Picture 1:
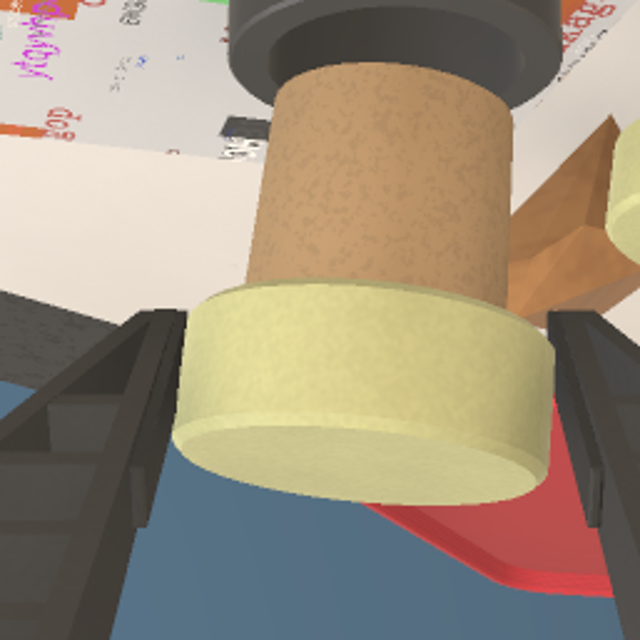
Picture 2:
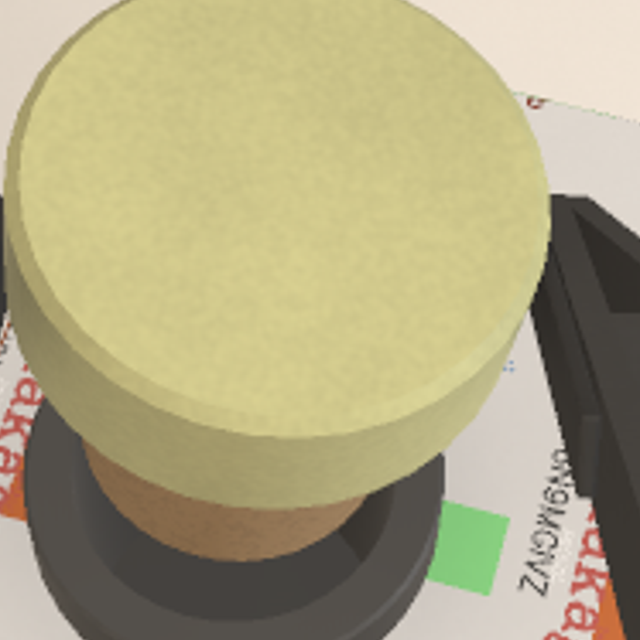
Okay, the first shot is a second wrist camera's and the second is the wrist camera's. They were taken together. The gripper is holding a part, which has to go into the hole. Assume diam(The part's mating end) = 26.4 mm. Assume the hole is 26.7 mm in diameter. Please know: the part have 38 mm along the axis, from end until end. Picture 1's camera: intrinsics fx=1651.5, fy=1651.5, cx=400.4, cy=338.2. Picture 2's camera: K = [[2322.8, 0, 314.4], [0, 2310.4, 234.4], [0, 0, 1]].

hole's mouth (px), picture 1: (395, 66)
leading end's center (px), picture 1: (394, 116)
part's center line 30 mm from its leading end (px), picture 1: (366, 393)
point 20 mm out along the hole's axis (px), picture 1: (396, 249)
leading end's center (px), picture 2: (235, 416)
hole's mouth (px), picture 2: (234, 467)
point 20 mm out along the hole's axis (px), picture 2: (230, 359)
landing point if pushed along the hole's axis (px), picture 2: (235, 439)
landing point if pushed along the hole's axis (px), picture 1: (393, 77)
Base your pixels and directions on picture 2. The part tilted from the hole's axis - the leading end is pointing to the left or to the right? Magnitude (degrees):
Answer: left, 5°
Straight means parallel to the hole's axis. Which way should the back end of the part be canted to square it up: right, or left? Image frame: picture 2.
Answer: It should be canted left.
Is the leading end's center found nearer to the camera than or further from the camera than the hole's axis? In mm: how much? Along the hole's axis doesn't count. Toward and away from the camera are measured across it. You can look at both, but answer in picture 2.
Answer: further, 2.6 mm
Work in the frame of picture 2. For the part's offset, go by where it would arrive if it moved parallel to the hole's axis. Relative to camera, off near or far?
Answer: Far
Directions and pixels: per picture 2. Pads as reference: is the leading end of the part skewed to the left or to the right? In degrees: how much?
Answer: left, 5°
